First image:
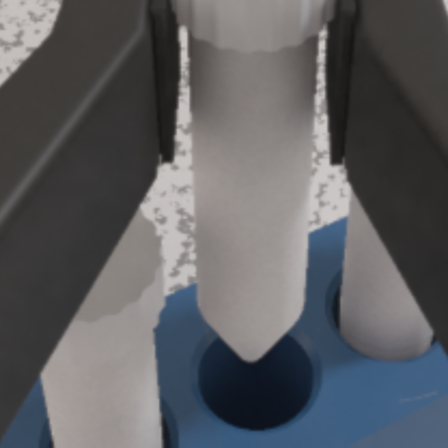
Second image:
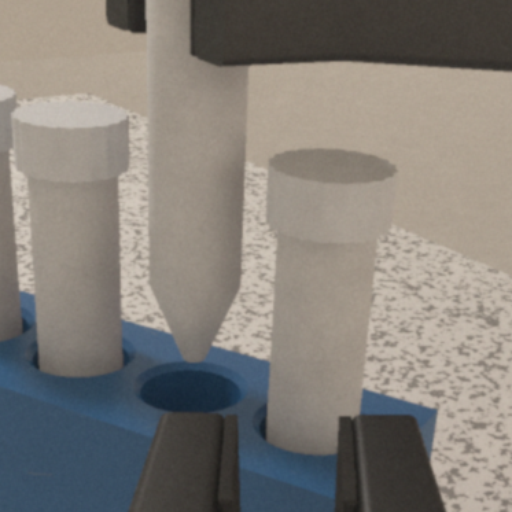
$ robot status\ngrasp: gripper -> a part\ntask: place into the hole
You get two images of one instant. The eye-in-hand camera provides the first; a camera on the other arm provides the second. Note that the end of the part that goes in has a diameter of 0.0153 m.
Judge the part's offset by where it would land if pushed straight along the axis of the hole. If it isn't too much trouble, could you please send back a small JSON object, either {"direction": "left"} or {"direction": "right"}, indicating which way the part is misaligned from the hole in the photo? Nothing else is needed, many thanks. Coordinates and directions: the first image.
{"direction": "left"}
